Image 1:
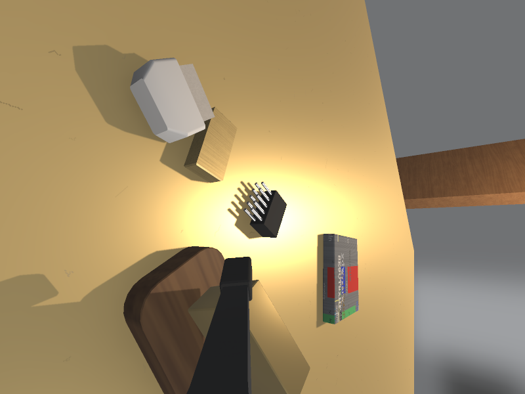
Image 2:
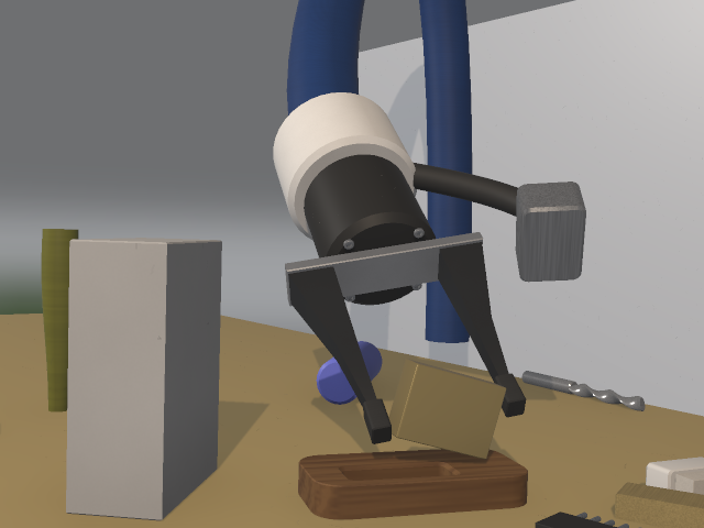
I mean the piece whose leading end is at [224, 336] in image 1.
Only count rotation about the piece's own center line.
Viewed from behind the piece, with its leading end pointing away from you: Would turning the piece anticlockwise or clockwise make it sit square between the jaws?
Clockwise
